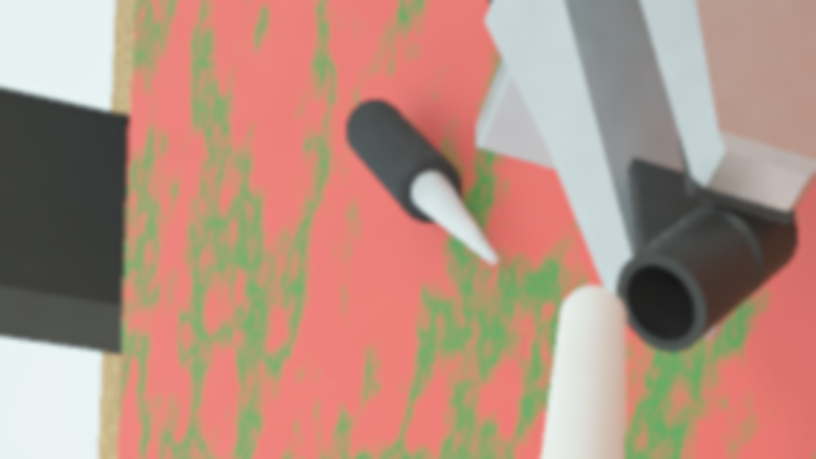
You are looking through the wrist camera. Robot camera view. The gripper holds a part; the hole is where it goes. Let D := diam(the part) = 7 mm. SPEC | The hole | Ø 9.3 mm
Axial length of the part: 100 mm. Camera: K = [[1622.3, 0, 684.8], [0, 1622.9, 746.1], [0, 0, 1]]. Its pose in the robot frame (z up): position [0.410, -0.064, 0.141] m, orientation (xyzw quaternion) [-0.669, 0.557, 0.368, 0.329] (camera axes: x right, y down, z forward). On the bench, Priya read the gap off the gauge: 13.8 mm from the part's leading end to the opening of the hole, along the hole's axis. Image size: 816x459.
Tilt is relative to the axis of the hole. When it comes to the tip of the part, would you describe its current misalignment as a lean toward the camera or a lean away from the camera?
Away

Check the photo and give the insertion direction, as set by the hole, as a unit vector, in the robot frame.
[0.55, 0.38, -0.74]

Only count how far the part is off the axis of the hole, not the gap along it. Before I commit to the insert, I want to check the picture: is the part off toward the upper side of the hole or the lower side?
It's off toward the upper side in the picture.

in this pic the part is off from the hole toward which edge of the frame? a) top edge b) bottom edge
a

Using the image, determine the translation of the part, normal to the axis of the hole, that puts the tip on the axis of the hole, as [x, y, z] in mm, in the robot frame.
[-3.5, 2.0, -1.6]

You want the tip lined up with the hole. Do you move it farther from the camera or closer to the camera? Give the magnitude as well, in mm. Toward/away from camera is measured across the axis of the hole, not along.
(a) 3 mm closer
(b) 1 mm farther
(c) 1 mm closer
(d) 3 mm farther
d
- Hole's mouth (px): [660, 303]
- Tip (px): [593, 318]
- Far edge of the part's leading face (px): [571, 341]
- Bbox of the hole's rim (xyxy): [626, 264, 695, 341]
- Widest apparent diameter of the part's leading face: 66 px
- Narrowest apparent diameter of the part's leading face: 64 px
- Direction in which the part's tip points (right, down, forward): [-0.03, -0.51, 0.86]
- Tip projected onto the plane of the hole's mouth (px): [660, 267]
